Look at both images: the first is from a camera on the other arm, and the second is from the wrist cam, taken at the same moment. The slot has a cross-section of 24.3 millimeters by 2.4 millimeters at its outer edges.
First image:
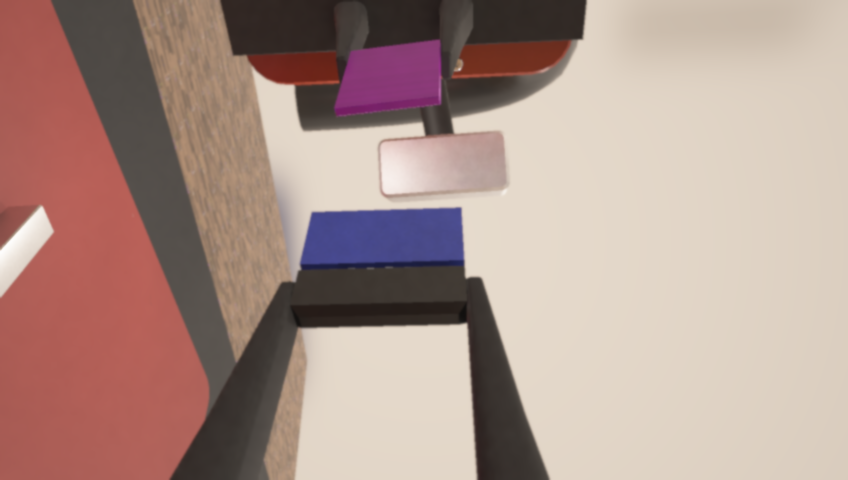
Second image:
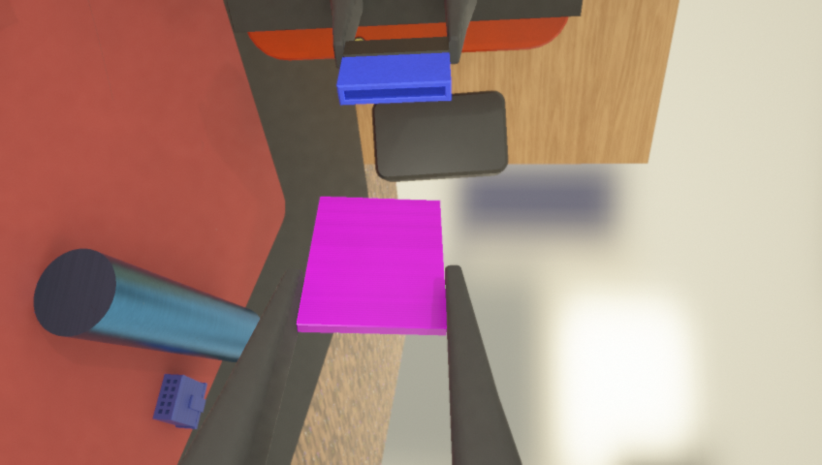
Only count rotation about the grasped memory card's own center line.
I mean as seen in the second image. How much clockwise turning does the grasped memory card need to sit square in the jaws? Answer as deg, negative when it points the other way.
-5

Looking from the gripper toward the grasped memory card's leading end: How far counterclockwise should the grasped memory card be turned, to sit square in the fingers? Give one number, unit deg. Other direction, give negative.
5
